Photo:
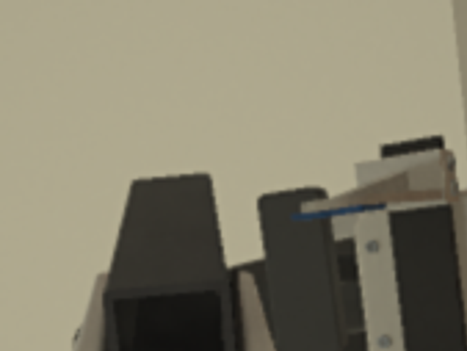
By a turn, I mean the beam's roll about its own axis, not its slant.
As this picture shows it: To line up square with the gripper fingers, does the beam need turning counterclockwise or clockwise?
clockwise
